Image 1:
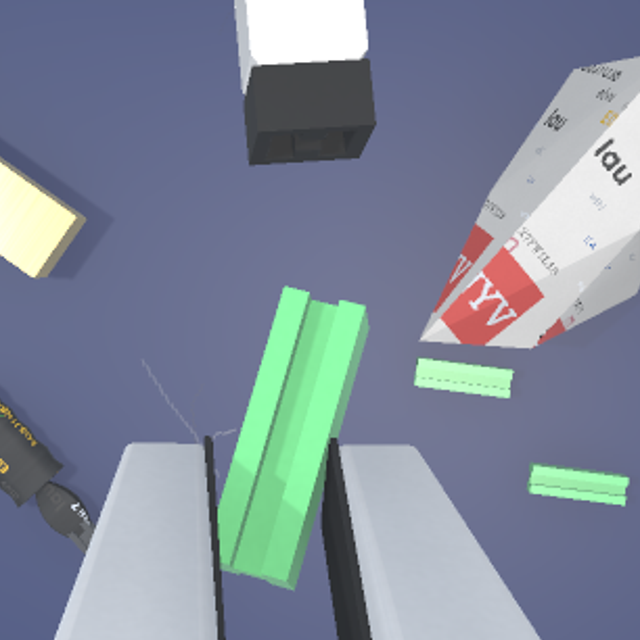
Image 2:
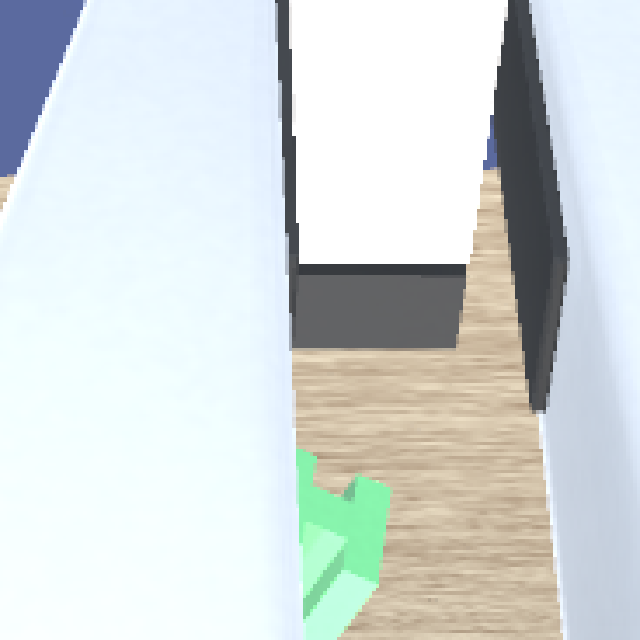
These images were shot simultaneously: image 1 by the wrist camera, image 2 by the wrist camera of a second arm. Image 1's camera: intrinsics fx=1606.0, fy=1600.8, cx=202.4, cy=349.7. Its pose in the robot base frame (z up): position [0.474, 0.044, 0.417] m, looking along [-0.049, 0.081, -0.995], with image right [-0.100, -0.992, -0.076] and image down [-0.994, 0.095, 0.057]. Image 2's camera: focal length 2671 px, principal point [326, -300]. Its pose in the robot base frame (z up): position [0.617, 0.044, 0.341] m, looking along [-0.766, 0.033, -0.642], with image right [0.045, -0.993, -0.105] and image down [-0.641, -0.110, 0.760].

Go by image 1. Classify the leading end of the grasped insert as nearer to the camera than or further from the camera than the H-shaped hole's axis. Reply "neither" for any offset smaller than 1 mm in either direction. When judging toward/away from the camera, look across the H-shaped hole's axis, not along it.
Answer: Nearer

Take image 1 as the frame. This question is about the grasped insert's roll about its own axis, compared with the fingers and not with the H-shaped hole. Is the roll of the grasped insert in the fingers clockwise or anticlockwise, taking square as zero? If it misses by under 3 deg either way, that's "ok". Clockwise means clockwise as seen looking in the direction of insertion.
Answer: Anticlockwise

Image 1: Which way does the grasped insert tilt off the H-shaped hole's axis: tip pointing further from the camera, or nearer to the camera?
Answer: Further

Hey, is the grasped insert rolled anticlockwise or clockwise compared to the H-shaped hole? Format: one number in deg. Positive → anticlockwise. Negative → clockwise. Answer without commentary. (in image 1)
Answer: 12

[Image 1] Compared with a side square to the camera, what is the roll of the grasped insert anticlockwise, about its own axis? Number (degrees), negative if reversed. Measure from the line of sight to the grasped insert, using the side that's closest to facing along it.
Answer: 8

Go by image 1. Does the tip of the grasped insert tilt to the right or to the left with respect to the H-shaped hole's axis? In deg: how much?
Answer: Right, 21 deg

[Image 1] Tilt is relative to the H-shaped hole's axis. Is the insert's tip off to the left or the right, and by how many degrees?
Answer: The right, 21°
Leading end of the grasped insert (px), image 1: [327, 307]
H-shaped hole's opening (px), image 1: [310, 145]
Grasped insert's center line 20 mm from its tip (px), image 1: [263, 528]
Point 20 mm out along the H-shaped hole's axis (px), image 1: [331, 362]
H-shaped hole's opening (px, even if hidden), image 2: [353, 273]
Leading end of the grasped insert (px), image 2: [329, 511]
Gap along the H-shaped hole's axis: 16 mm
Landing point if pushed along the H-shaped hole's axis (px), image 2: [349, 334]
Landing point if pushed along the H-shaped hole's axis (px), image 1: [310, 132]
